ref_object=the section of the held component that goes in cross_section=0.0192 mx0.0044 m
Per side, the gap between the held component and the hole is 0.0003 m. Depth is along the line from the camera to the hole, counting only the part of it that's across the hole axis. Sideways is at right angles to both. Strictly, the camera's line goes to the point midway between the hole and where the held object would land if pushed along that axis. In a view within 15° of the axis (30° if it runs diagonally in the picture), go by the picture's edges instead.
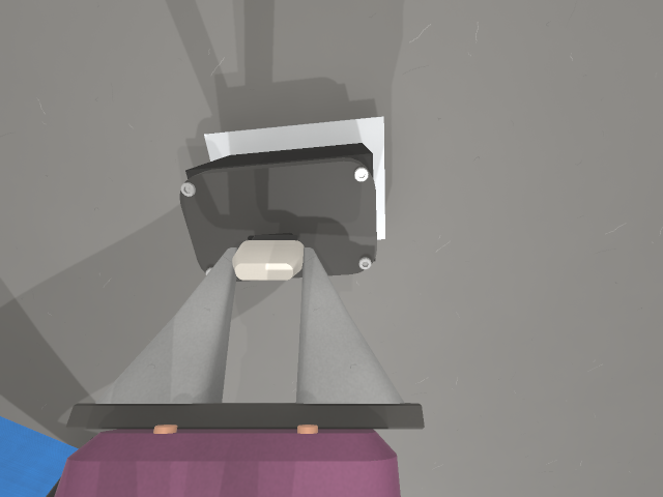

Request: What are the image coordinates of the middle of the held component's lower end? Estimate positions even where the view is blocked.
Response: [276, 239]

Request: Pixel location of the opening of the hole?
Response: [270, 239]

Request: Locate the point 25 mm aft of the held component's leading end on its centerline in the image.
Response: [265, 268]

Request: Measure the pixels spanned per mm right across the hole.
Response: 2.4

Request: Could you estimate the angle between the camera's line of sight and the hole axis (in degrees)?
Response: 26°

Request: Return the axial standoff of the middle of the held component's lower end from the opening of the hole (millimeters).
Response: 1 mm

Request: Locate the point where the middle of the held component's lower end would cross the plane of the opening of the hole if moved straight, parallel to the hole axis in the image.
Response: [276, 239]

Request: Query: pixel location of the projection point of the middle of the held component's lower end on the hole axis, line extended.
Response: [270, 240]

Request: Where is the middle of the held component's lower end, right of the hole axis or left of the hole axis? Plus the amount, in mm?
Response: Right, 2 mm

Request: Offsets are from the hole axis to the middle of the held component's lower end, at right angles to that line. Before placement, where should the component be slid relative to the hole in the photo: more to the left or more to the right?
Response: It should be slid more to the left.

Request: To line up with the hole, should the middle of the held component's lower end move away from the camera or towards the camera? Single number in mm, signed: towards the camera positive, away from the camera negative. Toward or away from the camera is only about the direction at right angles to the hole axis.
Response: -1

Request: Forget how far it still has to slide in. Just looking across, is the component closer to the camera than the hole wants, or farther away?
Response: closer

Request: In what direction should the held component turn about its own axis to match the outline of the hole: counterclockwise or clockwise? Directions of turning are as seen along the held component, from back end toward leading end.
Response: Counterclockwise

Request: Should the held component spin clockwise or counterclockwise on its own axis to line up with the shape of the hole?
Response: Counterclockwise

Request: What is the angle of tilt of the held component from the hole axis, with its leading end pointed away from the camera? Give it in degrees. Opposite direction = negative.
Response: 0
